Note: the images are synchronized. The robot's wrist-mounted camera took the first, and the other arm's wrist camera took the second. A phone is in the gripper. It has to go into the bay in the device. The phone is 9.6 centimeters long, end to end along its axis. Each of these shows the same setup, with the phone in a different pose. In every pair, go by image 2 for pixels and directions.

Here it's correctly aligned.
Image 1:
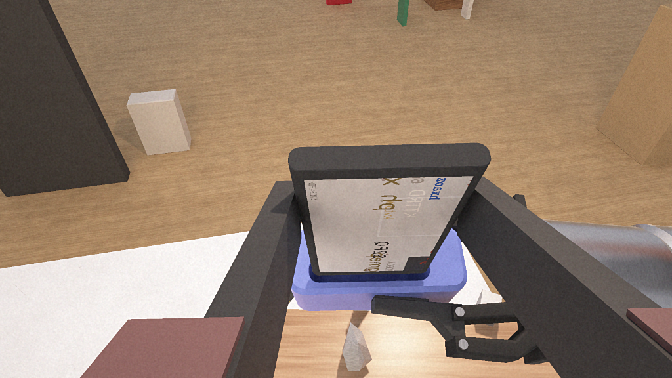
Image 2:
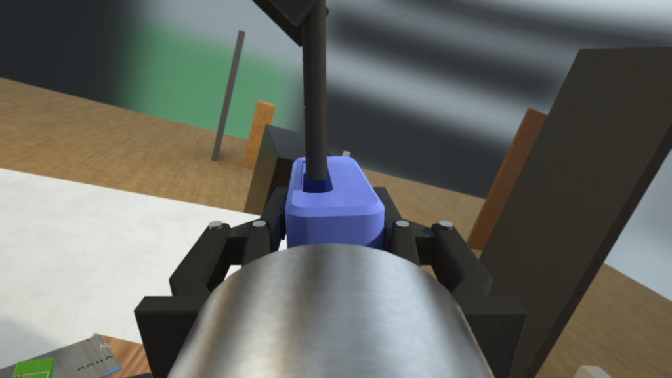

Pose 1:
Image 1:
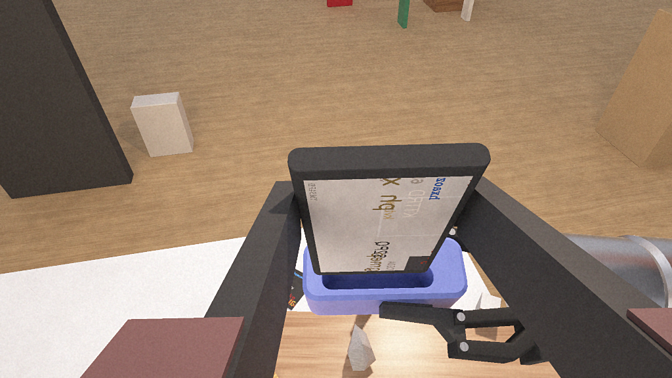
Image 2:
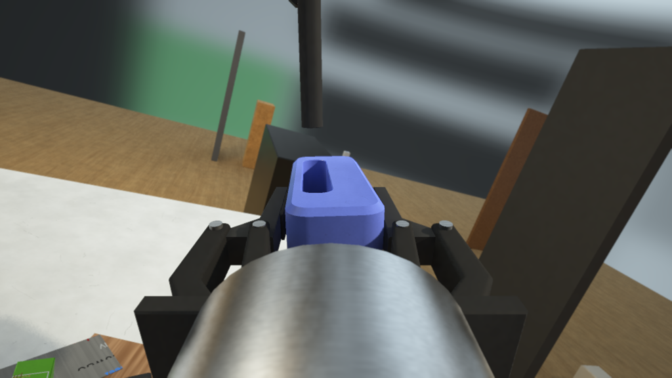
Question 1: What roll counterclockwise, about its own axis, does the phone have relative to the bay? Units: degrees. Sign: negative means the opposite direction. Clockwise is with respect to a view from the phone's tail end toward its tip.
0

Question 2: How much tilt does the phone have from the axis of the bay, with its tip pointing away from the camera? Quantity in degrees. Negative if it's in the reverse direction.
0

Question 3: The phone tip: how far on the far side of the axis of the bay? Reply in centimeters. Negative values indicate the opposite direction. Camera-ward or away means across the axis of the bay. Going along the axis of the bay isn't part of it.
0.5

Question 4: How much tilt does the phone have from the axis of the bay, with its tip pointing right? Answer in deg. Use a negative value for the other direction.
0

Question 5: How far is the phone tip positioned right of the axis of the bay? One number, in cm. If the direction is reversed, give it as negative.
-0.1

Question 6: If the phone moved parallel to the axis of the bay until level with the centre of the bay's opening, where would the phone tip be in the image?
[312, 170]

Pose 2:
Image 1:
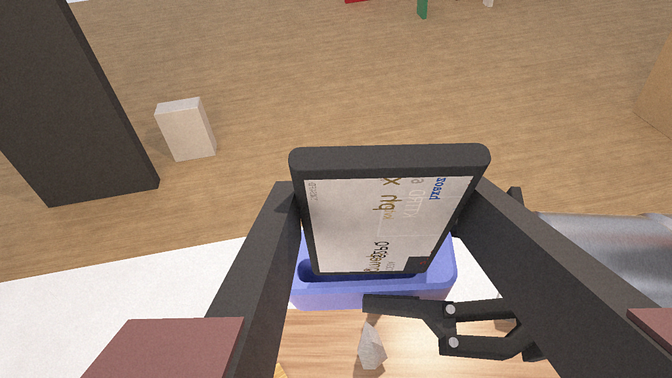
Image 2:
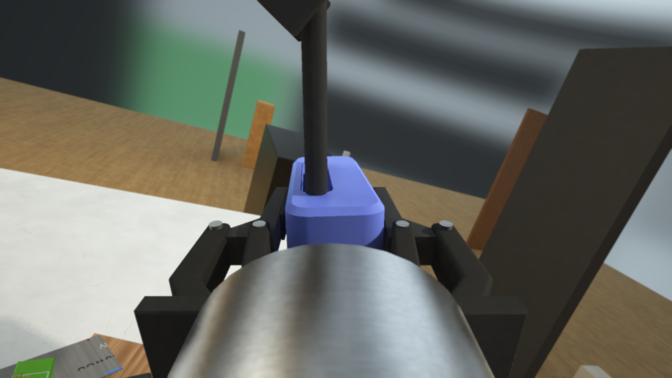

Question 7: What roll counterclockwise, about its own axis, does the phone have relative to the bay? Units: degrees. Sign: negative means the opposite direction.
0

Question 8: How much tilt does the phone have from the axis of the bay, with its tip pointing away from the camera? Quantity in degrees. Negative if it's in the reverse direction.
5

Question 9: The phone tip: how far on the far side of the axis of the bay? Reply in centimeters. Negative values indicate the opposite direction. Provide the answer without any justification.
-0.6

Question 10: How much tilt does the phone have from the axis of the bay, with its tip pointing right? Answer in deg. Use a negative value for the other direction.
0

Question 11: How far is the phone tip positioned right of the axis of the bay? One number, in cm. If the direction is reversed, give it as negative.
0.0

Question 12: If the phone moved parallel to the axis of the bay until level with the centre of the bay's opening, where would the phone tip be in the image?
[315, 176]

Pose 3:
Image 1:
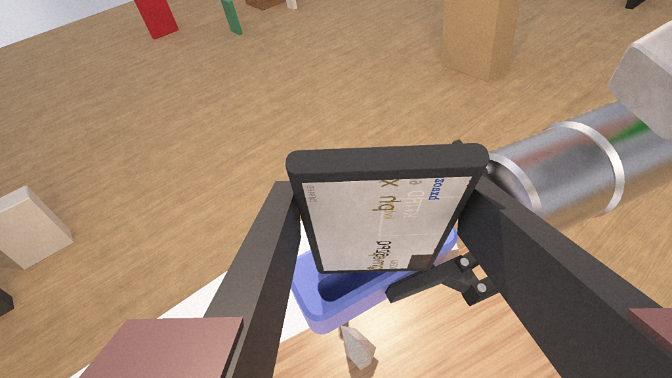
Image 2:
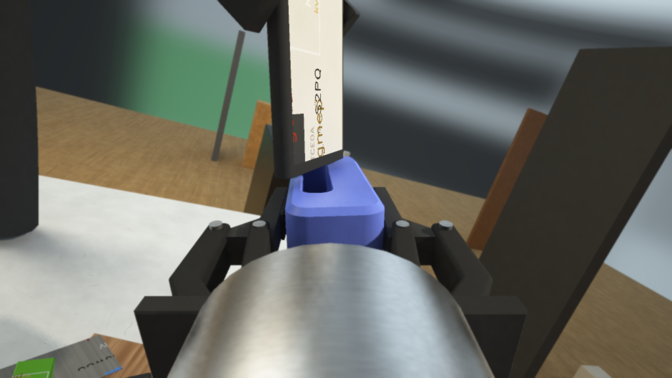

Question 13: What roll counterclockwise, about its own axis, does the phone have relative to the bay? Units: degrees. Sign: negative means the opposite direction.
-28

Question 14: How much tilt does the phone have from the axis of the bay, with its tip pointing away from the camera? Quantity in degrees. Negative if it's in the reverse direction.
-2

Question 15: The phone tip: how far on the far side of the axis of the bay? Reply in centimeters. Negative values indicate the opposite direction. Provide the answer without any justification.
0.0

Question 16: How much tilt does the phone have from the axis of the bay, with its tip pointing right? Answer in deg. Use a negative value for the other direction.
0

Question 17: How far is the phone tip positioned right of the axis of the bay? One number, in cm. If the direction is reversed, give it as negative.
-0.1

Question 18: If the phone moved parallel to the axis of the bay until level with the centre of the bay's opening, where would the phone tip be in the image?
[313, 173]

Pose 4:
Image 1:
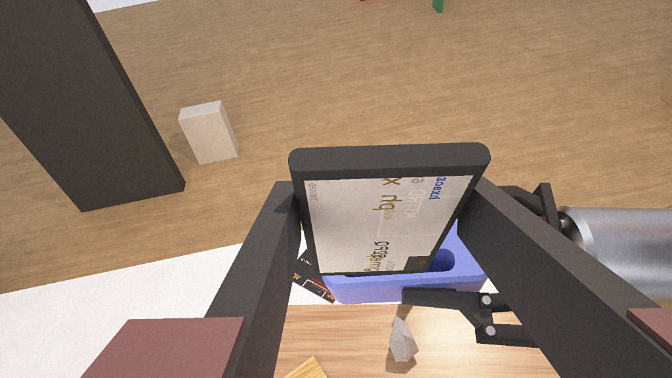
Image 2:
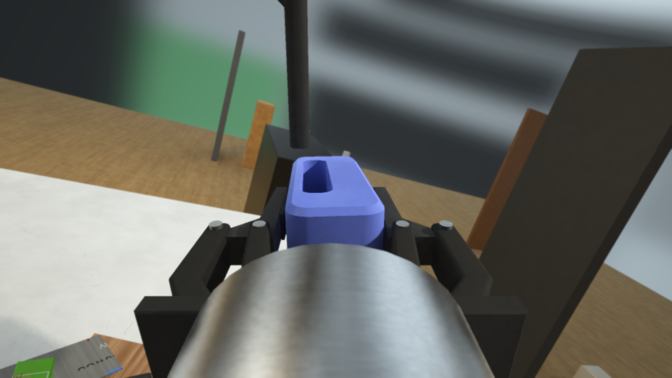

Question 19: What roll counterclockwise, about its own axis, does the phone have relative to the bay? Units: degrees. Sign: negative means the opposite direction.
1

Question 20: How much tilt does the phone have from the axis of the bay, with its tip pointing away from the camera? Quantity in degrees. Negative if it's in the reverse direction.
8

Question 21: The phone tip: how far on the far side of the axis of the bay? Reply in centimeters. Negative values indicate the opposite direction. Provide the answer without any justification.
1.3

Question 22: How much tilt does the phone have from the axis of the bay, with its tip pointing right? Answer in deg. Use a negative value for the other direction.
0

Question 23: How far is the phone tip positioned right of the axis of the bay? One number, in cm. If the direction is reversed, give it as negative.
-0.7

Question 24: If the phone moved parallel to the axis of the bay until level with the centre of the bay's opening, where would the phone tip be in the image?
[301, 167]
